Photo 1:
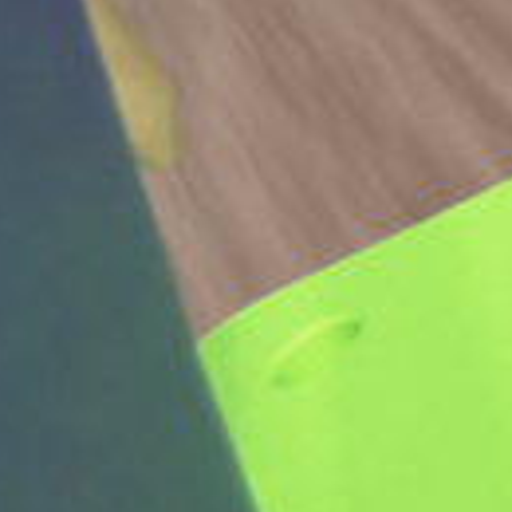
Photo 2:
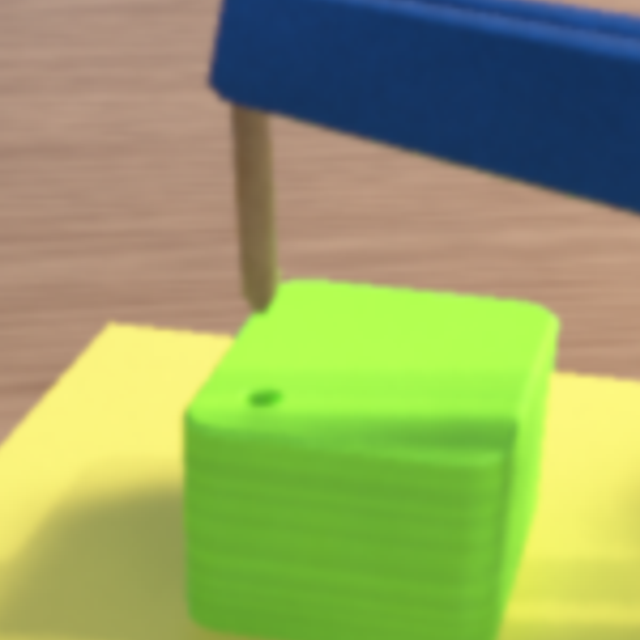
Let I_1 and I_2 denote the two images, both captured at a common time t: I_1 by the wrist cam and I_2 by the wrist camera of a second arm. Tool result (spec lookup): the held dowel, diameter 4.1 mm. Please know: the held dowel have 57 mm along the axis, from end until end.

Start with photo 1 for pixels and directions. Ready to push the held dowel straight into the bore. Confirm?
Not yet. Swing the held dowel's top 3° closer to the camera, pivoting on its tip. Shift the held dowel 0.7 mm right. Then push it straight in.
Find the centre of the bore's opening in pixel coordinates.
[313, 349]
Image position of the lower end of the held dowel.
[163, 161]
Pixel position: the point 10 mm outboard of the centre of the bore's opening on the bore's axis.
[177, 153]
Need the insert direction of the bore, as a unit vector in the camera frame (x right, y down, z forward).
[0.57, 0.82, 0.11]
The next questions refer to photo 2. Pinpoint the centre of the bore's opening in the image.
[262, 397]
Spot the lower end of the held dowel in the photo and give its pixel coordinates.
[261, 314]
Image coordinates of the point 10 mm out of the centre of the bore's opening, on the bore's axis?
[261, 311]
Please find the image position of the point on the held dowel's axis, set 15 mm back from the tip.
[253, 176]
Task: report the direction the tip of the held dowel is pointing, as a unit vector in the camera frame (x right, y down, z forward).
[0.05, 0.81, 0.58]
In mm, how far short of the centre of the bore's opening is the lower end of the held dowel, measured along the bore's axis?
10.0 mm
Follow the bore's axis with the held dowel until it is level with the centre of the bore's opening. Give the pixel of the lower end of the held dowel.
[261, 399]
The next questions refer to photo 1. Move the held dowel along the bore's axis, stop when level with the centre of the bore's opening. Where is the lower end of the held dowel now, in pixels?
[299, 357]
